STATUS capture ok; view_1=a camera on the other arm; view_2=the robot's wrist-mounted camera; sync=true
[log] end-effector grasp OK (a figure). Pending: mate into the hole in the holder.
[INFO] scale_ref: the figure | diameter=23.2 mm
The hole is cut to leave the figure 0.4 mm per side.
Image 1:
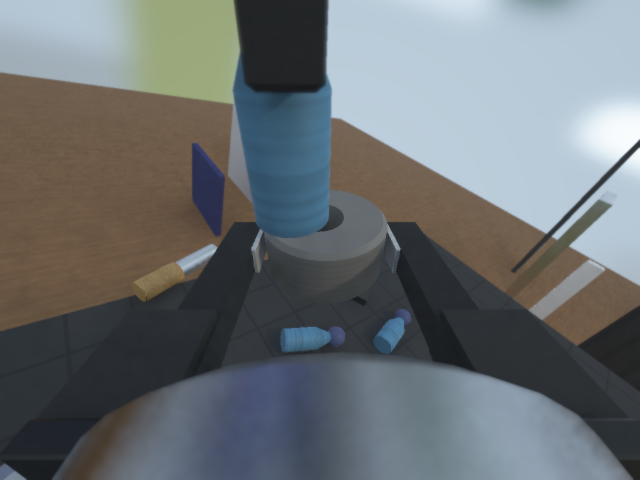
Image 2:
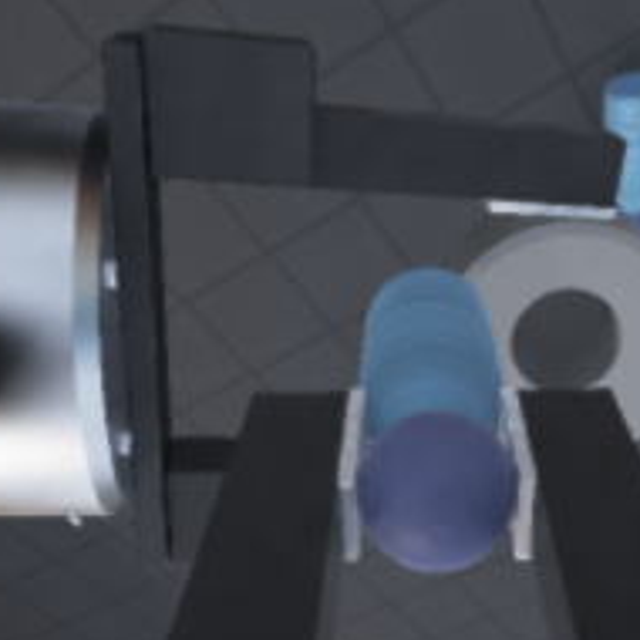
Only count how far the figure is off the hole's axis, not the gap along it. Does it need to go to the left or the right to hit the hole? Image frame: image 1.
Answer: right
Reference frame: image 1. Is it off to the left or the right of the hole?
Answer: left
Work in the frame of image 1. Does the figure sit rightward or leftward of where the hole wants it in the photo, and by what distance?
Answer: Leftward, 9.6 mm
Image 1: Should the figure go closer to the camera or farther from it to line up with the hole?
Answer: Farther
